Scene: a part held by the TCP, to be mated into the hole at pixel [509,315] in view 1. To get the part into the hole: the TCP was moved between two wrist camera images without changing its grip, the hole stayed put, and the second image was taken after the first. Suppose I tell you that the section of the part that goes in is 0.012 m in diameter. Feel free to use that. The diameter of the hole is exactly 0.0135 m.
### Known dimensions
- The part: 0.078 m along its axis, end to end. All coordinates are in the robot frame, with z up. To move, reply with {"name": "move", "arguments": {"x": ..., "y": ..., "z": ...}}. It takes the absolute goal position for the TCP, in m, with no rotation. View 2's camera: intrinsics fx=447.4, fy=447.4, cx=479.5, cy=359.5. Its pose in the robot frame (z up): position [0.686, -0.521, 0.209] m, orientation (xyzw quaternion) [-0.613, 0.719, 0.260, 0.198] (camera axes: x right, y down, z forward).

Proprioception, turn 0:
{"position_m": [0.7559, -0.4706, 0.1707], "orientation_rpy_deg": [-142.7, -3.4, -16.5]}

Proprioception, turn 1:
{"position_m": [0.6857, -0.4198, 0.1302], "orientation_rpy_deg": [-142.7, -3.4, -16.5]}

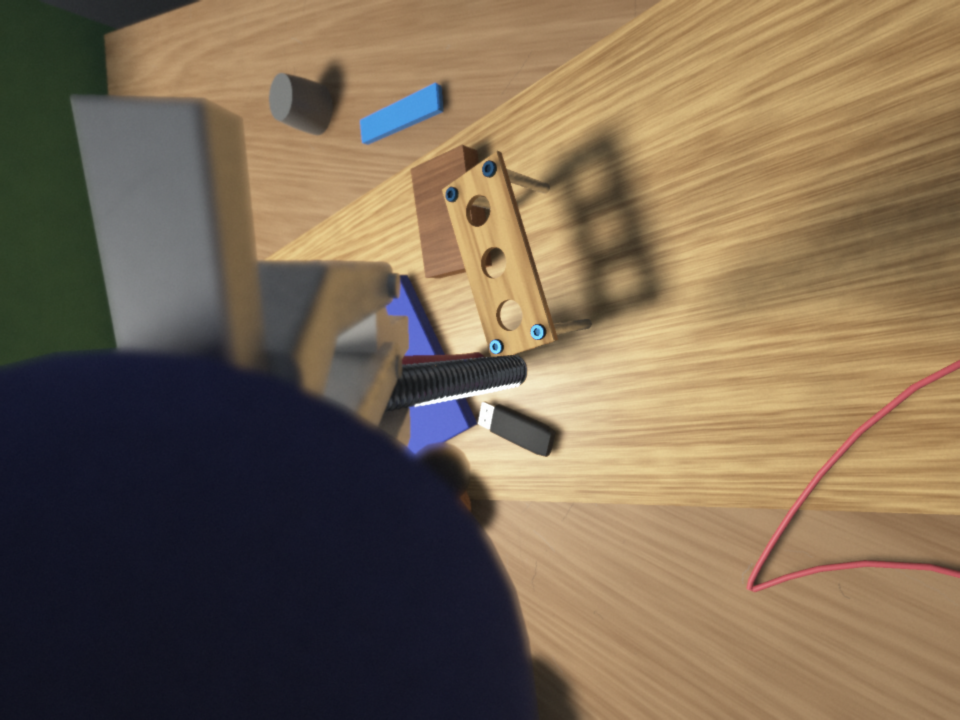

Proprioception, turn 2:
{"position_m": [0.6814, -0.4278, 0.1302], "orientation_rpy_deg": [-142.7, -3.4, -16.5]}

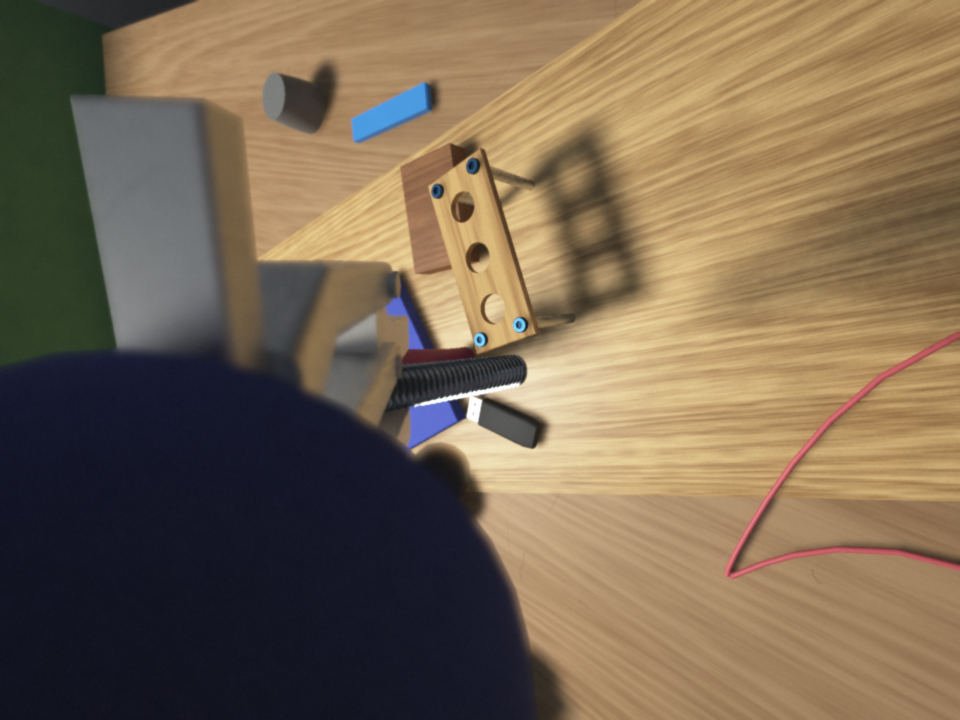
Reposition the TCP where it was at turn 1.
{"name": "move", "arguments": {"x": 0.6857, "y": -0.4198, "z": 0.1302}}
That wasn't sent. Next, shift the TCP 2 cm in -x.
{"name": "move", "arguments": {"x": 0.6614, "y": -0.4278, "z": 0.1302}}
